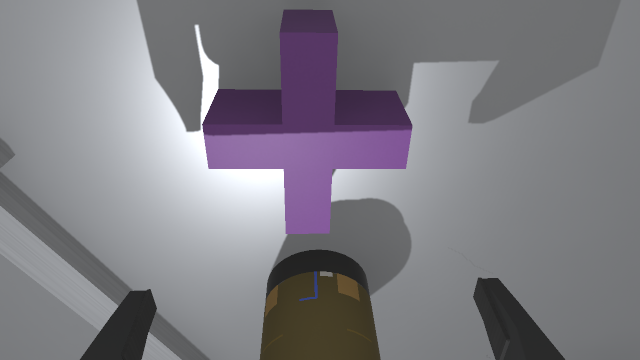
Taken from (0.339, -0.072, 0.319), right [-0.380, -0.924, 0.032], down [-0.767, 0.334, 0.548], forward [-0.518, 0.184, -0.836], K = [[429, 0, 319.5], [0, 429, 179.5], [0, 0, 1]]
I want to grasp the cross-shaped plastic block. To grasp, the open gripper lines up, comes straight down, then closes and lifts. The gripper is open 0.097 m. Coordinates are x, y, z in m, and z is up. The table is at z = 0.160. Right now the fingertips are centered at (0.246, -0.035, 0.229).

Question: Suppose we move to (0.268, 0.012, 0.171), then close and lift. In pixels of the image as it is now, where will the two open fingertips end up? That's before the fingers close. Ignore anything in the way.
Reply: (65, 186) and (303, 179)

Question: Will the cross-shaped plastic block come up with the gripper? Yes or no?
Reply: No
